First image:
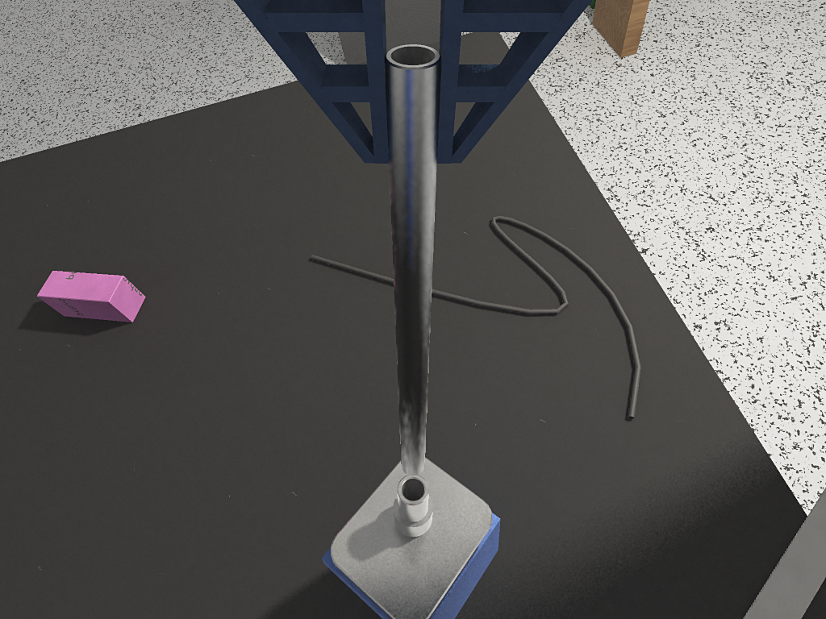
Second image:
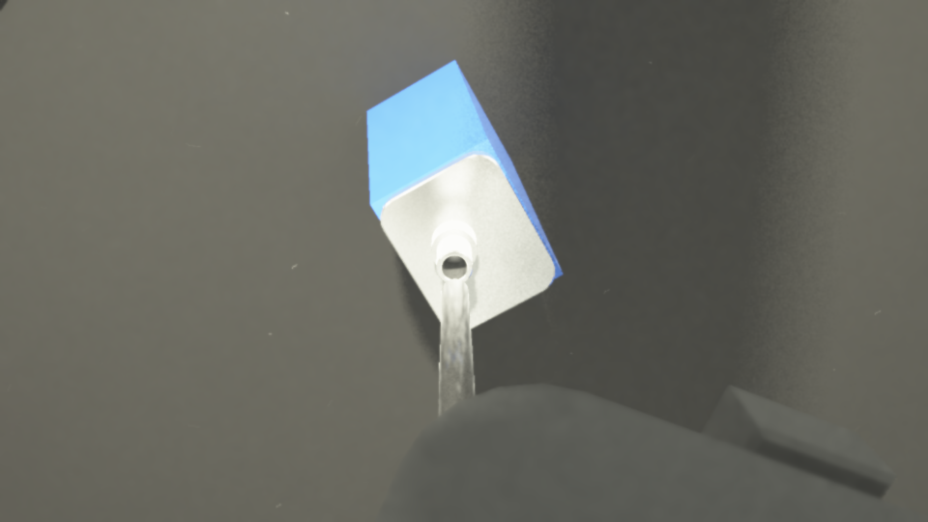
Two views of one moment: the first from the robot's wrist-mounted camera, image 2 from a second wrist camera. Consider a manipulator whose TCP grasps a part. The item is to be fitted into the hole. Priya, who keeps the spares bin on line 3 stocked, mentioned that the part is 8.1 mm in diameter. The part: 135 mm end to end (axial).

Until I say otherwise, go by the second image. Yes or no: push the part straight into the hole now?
Yes. It's lined up and straight, so push it straight in.
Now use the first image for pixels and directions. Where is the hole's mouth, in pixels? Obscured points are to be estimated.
(413, 489)
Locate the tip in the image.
(412, 464)
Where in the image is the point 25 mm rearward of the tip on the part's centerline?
(412, 429)
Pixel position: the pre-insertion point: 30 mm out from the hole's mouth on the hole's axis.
(413, 453)
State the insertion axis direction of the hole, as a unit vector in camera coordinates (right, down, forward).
[0.00, 0.66, 0.76]
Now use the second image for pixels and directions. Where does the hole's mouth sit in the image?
(454, 268)
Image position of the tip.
(454, 291)
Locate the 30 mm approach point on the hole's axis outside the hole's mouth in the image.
(455, 302)
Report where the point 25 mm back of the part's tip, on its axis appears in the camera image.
(455, 324)
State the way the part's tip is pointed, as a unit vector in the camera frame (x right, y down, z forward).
[-0.02, -0.32, 0.95]
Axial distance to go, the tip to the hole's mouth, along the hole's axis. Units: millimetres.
21.3 mm
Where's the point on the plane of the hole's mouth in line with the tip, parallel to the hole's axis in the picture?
(454, 268)
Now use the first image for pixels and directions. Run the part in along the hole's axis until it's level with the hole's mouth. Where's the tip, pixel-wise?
(413, 489)
